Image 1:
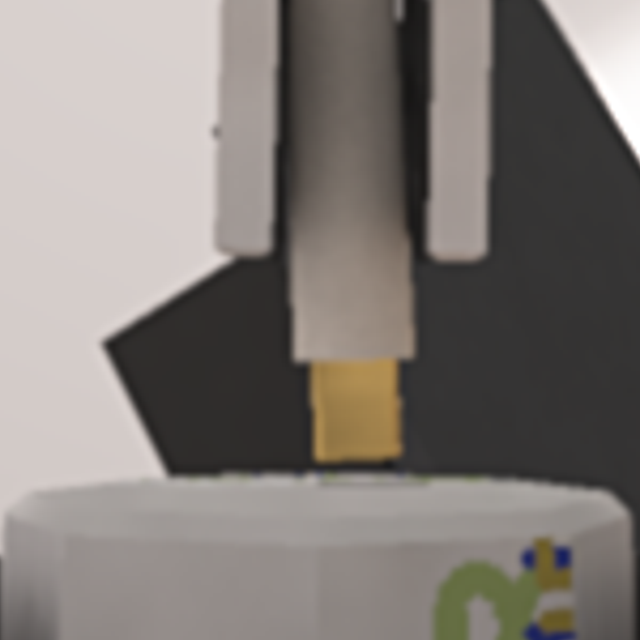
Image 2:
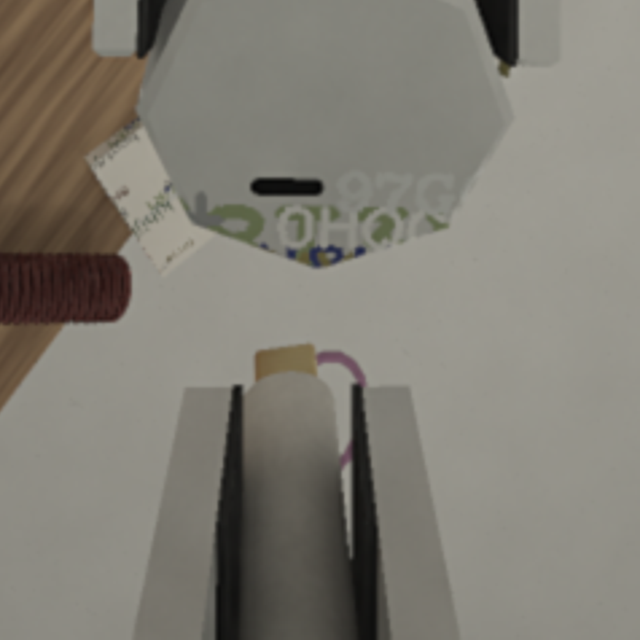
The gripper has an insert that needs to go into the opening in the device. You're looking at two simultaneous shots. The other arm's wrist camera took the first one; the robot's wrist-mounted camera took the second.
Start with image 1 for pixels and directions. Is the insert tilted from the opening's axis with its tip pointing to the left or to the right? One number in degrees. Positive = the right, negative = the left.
2
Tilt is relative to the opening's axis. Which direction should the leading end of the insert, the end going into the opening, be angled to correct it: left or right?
left
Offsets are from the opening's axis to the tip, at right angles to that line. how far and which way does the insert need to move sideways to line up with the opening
0.9 mm right
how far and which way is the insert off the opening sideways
0.9 mm left
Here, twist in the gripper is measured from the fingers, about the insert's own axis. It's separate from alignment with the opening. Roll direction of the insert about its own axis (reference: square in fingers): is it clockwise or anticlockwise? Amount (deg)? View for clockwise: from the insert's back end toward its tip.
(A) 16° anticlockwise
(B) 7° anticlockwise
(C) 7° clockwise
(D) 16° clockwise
B
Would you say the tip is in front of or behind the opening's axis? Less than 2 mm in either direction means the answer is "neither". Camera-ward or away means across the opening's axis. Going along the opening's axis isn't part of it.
behind
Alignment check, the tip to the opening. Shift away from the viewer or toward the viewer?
toward
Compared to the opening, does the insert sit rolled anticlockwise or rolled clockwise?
anticlockwise
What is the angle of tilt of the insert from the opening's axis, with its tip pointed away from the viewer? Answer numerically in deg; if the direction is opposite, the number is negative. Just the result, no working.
1
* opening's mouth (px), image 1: (373, 483)
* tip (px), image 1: (358, 458)
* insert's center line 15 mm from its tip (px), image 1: (349, 221)
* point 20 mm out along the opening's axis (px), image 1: (369, 120)
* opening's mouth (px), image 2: (287, 187)
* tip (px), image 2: (284, 351)
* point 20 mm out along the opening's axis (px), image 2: (288, 371)
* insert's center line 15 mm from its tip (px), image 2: (291, 498)
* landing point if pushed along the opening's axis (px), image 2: (284, 347)
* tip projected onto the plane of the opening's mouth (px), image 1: (358, 465)
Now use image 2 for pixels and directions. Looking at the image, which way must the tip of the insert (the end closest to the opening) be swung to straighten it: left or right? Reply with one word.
right
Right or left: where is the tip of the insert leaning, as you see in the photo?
left
